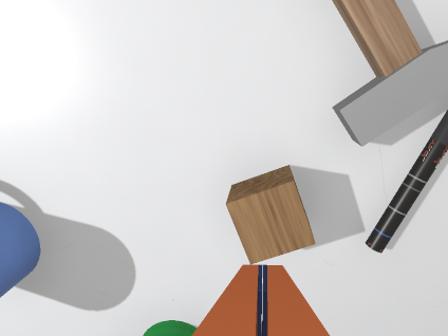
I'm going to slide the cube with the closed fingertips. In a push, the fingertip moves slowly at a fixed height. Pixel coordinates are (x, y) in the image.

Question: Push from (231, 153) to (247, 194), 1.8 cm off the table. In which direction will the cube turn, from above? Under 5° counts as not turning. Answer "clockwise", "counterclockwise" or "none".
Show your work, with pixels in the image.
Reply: In the image, it goes mostly down.
The center of mass is at (270, 212).
The push's line passes left of the center of mass.
Pushing down, left of the center of mass, turns it counterclockwise.
Answer: counterclockwise
